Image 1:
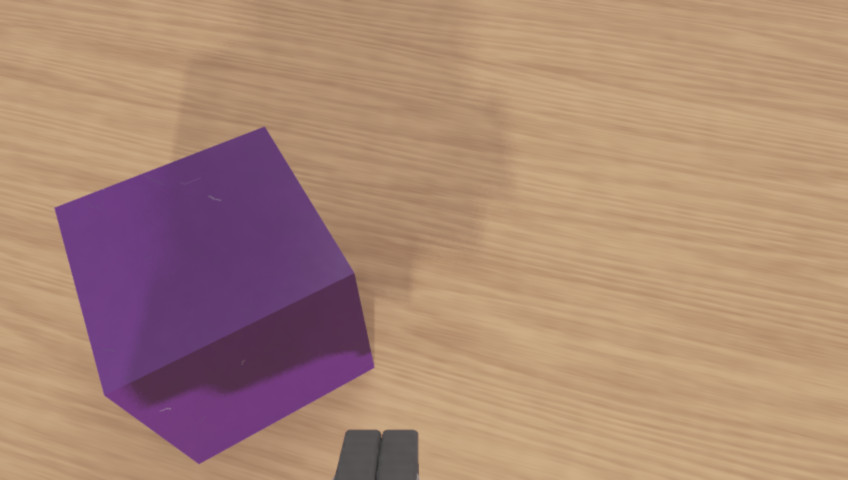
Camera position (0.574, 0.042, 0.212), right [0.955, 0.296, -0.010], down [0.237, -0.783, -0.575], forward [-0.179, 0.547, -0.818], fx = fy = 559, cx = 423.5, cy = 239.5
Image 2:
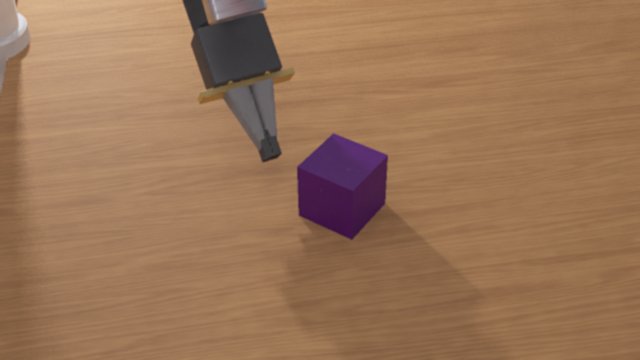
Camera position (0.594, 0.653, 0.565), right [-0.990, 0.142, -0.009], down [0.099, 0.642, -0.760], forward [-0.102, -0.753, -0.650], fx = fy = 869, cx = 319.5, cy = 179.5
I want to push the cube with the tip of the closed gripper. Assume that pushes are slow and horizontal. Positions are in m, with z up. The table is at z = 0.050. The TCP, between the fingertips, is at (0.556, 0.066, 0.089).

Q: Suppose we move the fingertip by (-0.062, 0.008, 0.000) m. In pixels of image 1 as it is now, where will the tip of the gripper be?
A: (149, 349)

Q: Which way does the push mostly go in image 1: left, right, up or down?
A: left

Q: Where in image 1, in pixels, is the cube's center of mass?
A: (231, 296)

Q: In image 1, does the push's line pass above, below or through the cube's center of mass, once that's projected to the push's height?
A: Below it

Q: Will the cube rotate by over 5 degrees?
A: Yes.
